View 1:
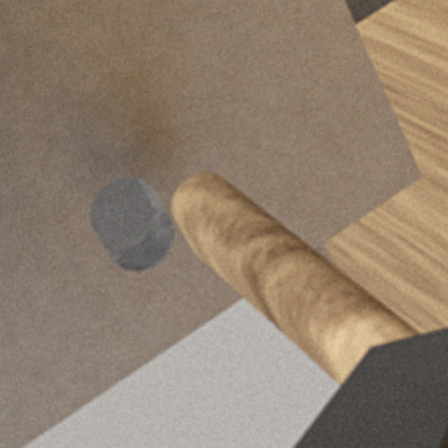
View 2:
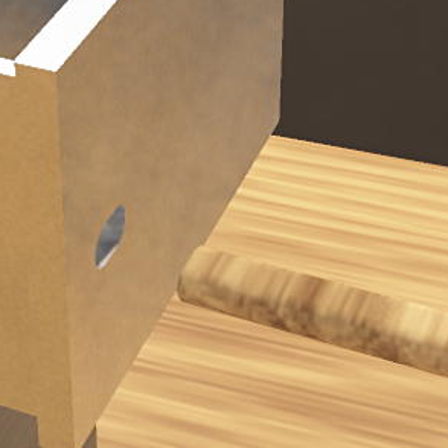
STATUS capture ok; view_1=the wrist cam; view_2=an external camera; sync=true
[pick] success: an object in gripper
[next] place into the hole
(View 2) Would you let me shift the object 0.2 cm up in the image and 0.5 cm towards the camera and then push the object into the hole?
Yes. It's already straight, so go ahead.
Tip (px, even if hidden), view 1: [207, 214]
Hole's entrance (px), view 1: [133, 225]
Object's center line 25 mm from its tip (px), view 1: [337, 324]
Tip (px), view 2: [187, 272]
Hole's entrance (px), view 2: [110, 236]
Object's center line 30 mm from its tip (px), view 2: [402, 332]
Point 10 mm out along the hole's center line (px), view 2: [178, 254]
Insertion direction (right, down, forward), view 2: [-0.91, -0.19, 0.37]
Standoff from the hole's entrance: 1.0 cm
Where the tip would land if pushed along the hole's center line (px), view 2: [118, 254]
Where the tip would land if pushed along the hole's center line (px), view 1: [165, 177]
